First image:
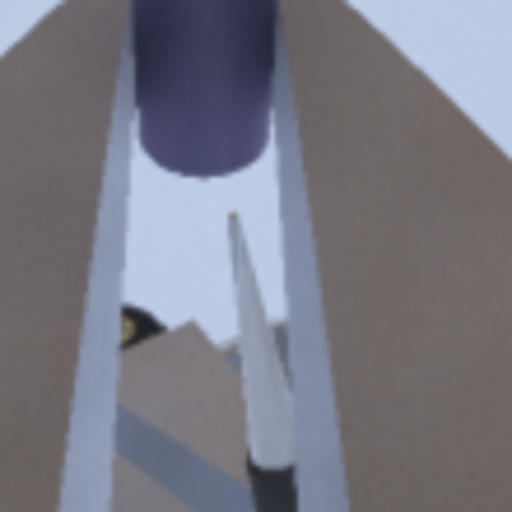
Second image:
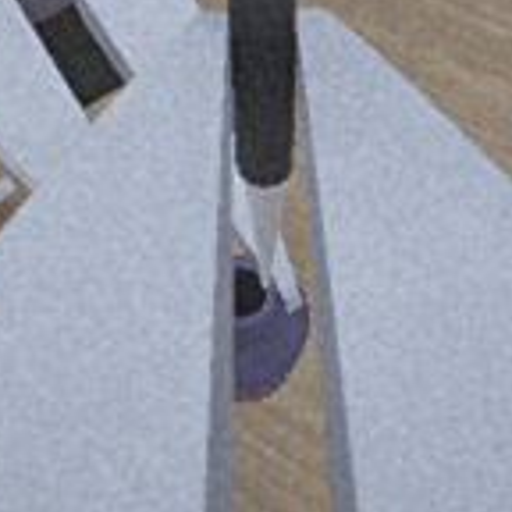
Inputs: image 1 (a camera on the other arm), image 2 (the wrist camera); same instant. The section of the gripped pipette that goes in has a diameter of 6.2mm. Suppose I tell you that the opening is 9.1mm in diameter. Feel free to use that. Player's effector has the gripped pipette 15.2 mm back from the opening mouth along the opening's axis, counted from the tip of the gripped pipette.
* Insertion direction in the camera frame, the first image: [0.00, -0.78, -0.63]
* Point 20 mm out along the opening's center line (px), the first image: x=203, y=266
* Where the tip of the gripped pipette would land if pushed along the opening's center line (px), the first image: x=234, y=111
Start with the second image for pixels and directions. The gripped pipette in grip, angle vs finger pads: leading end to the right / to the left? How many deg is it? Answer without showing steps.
1 degree left
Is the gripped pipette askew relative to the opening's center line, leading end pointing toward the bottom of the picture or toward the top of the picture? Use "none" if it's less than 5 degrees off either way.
Down
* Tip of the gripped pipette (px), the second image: x=266, y=284
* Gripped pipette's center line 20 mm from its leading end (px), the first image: x=261, y=365
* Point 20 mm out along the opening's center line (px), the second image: x=240, y=274
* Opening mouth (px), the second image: x=241, y=292
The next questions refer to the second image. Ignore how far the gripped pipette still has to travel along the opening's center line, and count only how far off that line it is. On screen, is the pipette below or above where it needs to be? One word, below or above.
below
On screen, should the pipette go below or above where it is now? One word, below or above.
above
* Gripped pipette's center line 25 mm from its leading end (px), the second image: x=265, y=199
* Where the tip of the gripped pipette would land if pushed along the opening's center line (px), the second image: x=264, y=297
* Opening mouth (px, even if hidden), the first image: x=203, y=132
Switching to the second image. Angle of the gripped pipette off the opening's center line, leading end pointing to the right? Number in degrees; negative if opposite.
1
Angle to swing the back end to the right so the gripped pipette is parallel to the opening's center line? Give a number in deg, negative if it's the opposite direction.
1
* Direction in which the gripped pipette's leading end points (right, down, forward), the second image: [0.03, 0.70, 0.72]
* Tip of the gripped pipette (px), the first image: x=232, y=215
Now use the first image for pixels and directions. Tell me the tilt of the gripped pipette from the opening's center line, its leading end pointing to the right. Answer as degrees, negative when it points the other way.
-10
